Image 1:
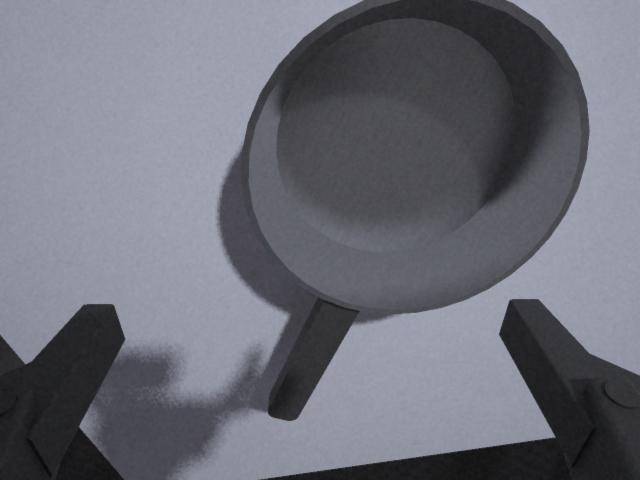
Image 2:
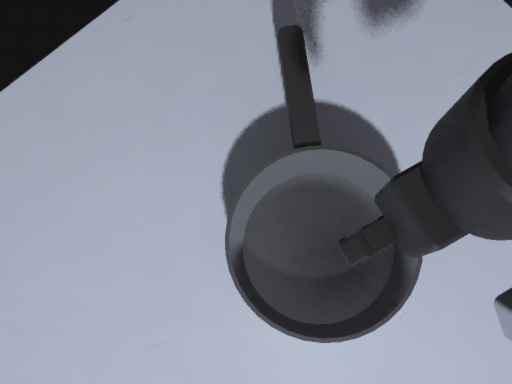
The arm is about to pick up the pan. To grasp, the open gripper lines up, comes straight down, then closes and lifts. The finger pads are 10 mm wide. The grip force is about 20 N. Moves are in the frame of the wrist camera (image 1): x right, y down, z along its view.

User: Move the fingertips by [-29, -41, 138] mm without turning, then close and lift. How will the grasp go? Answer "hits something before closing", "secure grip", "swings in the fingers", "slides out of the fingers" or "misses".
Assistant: swings in the fingers
